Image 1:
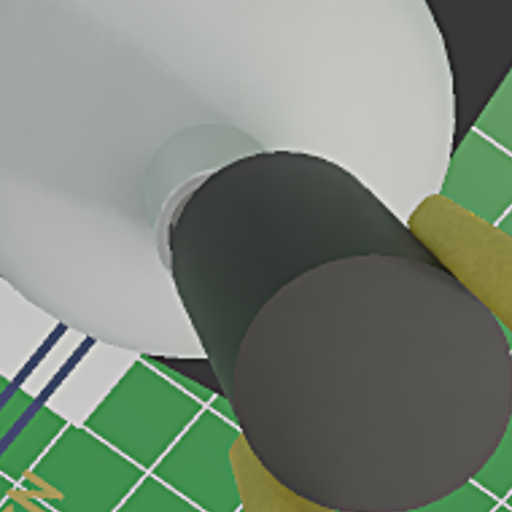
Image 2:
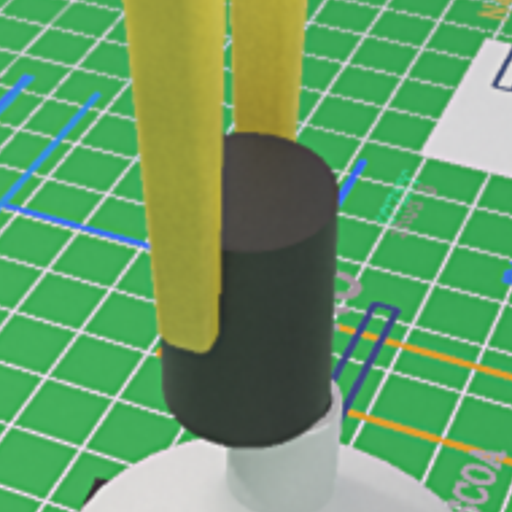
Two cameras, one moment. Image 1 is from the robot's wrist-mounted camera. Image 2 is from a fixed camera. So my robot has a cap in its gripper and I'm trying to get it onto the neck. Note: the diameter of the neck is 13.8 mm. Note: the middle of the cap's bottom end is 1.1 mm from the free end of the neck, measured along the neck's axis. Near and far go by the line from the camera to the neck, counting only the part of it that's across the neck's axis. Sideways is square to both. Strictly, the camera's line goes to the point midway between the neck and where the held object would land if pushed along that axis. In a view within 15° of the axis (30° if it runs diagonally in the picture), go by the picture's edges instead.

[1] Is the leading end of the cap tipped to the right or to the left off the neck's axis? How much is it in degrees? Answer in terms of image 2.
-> 2 degrees right
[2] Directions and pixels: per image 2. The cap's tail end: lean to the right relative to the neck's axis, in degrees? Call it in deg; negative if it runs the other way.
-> -2
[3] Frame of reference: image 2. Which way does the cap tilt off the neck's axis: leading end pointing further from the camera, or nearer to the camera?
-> Further
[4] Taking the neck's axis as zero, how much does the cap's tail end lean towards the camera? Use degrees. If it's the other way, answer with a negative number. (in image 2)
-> 5
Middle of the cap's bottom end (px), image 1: (280, 255)
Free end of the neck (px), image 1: (228, 235)
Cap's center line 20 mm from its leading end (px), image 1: (333, 331)
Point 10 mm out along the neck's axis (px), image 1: (243, 277)
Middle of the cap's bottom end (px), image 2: (246, 386)
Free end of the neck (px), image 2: (285, 396)
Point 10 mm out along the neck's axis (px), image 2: (289, 332)
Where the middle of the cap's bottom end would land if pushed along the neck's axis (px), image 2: (245, 393)
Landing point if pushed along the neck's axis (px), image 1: (278, 250)
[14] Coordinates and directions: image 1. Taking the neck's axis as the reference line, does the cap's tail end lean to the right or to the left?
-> Right
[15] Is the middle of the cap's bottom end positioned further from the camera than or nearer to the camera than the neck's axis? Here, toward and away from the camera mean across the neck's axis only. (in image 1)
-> Further
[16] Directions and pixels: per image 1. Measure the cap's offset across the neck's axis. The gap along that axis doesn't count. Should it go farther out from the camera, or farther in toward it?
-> Farther in toward the camera, 3 mm.
